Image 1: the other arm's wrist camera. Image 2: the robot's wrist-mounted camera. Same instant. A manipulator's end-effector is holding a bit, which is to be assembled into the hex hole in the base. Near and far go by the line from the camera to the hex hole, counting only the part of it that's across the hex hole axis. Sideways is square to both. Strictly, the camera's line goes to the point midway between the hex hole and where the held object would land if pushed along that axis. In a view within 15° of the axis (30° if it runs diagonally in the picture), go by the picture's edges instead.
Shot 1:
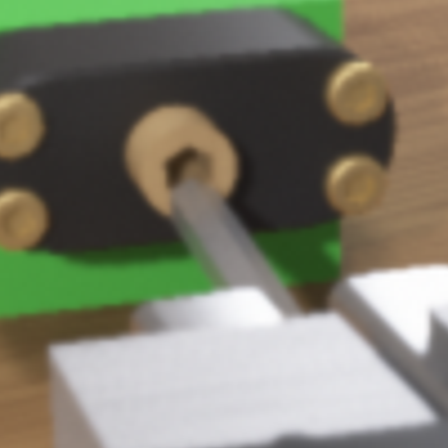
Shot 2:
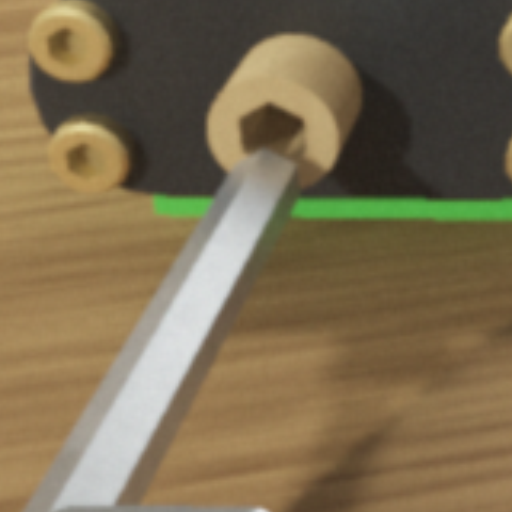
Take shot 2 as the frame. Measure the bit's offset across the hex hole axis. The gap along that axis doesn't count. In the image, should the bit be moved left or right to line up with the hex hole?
Left
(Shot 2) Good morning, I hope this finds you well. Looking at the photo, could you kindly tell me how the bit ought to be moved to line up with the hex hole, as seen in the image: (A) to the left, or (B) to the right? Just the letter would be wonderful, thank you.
A
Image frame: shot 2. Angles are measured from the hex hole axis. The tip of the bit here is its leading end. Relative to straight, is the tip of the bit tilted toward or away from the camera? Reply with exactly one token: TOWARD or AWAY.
TOWARD
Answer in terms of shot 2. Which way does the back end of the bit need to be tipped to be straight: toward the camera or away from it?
The back end needs to be tipped toward the camera.
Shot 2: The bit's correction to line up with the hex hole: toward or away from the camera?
Toward
